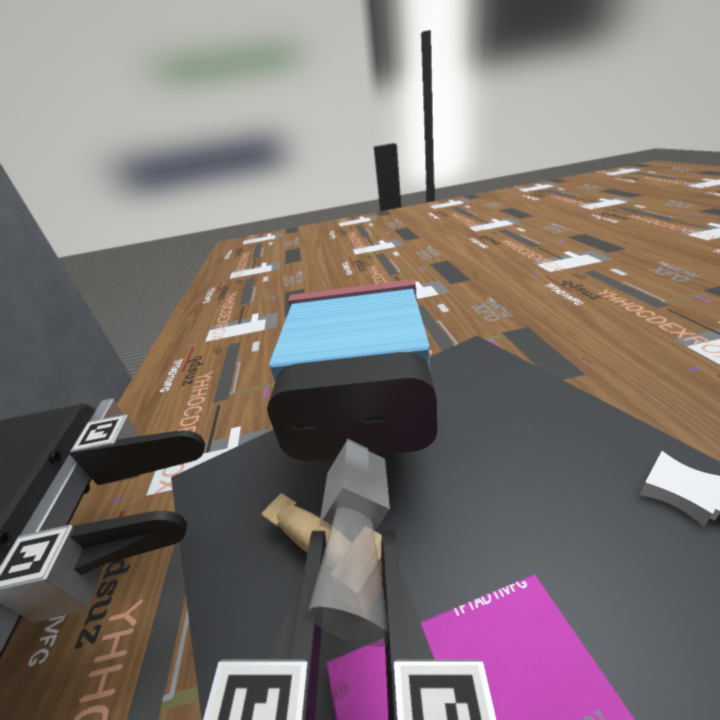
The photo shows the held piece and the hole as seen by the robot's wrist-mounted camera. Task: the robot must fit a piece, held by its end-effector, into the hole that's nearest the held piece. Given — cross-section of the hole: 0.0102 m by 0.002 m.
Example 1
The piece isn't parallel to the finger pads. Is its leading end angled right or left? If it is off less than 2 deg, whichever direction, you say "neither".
neither
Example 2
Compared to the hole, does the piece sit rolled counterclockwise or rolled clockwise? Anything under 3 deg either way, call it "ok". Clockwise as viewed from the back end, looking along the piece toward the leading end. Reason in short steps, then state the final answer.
Across its leading end, its midline runs from (347,440) to (366,449)
Matched to the hole, that would run from (345,446) to (367,443)
So it's rolled about 36° clockwise
Final answer: Clockwise
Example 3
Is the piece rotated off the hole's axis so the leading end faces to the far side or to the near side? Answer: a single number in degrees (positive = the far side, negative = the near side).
16
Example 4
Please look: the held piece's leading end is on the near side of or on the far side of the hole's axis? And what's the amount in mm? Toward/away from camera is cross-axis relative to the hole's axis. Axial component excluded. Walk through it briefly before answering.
Leading end at (356,445), hole at (373,419)
Gap along the axis ≈ 10.2 mm
Pushed straight in, it lands at (357,427)
Its miss has a component of 7.7 px to the far side
Scale that way ≈ 1.69 px/mm
Offset = 7.7 / 1.69 = 4.6 mm
Final answer: Far side, 4.6 mm
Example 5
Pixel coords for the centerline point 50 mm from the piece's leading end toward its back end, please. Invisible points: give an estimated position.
(353,538)
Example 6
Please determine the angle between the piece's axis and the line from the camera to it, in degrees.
31 deg
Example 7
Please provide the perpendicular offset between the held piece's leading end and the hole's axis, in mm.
8.6 mm
